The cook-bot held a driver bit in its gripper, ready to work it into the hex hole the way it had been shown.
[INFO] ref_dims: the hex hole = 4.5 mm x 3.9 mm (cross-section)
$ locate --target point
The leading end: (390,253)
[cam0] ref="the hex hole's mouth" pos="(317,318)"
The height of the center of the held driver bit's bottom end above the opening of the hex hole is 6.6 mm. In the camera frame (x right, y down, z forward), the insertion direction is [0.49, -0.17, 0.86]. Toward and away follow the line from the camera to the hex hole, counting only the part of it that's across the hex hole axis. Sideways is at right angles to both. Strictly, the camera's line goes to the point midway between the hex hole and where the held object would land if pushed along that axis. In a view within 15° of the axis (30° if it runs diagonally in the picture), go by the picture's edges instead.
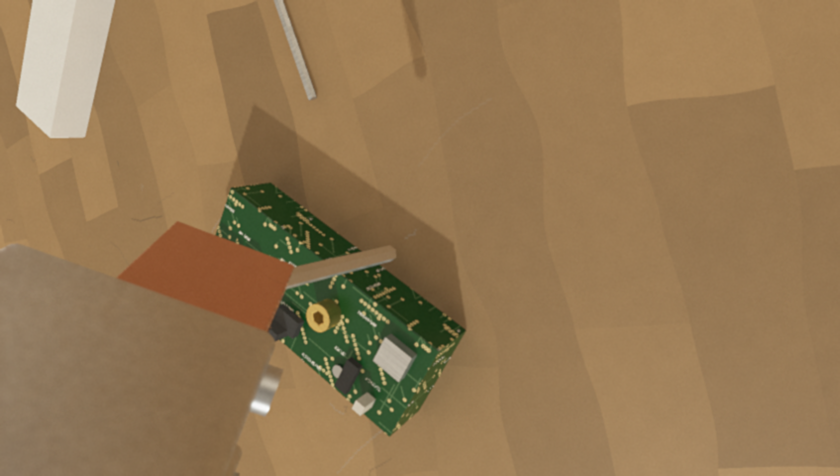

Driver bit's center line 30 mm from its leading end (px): (305,274)
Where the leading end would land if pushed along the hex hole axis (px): (404,248)
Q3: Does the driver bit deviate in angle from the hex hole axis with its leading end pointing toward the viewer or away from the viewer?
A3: Toward
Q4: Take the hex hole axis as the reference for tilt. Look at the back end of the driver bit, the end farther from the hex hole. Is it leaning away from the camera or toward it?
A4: Away
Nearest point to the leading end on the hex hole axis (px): (302,325)
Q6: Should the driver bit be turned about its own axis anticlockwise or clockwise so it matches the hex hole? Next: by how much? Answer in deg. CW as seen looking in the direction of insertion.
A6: Clockwise, 1°
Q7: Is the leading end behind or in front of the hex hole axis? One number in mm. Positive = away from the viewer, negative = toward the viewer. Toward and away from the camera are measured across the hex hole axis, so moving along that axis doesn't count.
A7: -38
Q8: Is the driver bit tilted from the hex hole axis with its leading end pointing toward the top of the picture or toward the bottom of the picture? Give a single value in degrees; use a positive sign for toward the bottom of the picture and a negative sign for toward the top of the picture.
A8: 4
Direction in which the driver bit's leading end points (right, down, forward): [0.55, -0.12, 0.82]
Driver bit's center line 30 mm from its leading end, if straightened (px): (313,281)
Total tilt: 5°
